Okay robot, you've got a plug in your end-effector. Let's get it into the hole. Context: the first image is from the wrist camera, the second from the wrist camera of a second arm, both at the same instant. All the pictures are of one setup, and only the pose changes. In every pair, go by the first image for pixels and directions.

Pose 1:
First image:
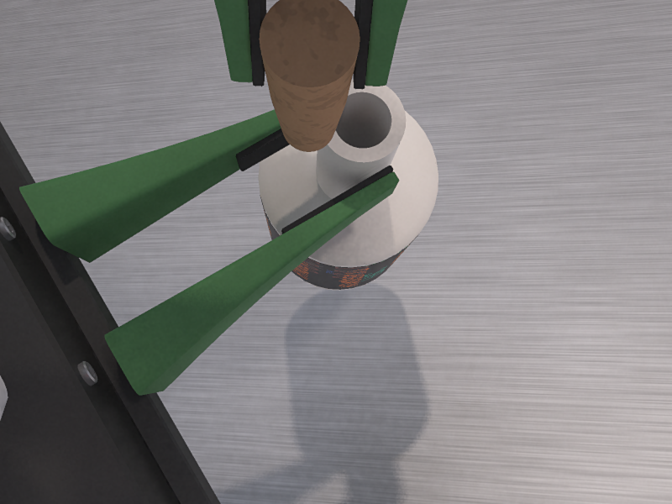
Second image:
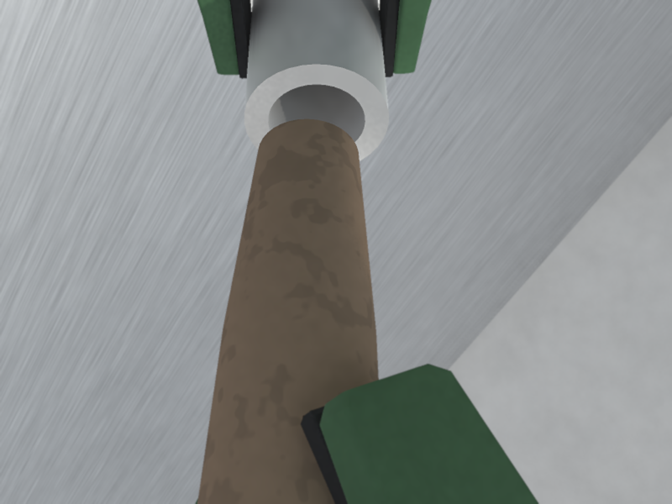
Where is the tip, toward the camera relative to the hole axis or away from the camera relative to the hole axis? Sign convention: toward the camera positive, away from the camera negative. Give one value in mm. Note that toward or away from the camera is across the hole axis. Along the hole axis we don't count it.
9.7

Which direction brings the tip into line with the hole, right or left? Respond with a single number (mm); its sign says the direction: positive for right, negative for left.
10.5

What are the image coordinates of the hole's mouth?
(362, 120)

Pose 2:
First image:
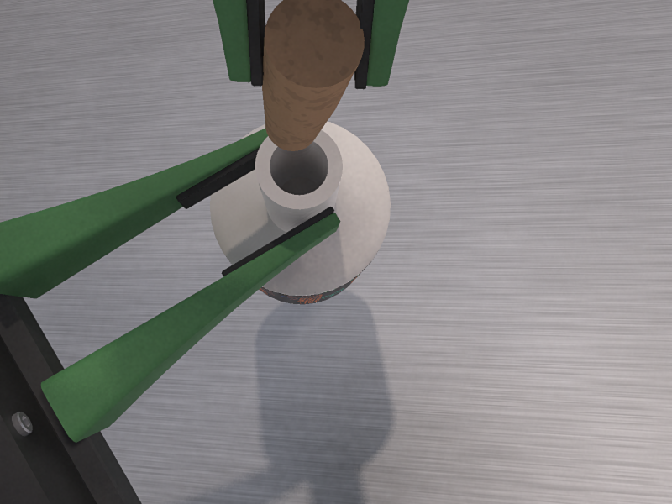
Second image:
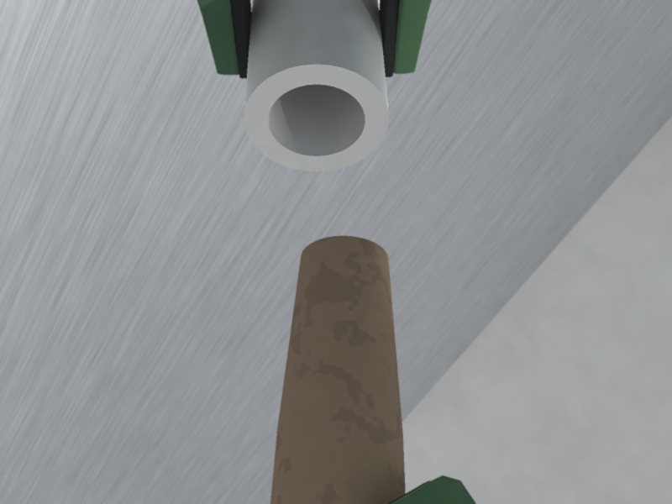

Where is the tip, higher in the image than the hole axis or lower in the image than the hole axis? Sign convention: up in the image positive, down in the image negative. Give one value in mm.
2.8

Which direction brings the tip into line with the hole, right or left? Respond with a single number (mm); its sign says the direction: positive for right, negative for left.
1.1

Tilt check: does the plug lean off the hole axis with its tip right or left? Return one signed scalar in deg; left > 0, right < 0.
5

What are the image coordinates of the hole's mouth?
(299, 166)

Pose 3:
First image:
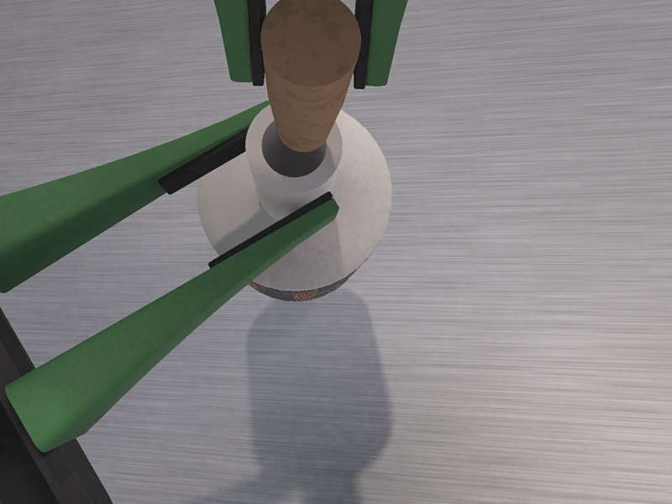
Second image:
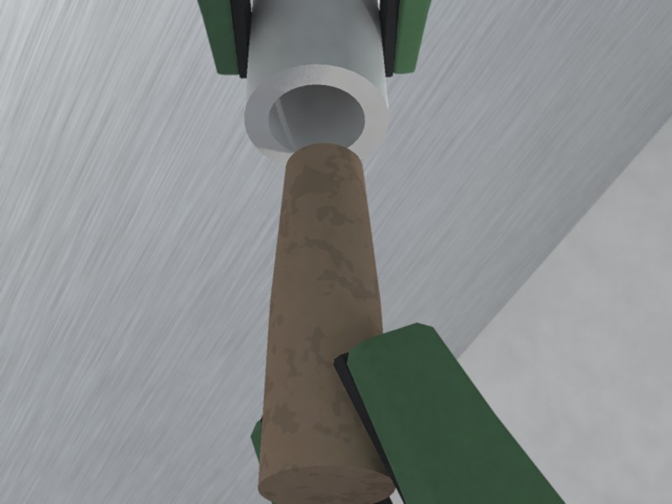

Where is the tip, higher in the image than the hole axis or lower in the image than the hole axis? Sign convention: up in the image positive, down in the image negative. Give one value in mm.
2.1

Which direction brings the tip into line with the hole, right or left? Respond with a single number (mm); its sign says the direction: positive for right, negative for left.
-1.8

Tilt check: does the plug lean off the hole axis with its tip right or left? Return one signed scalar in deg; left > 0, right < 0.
1

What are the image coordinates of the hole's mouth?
(294, 145)
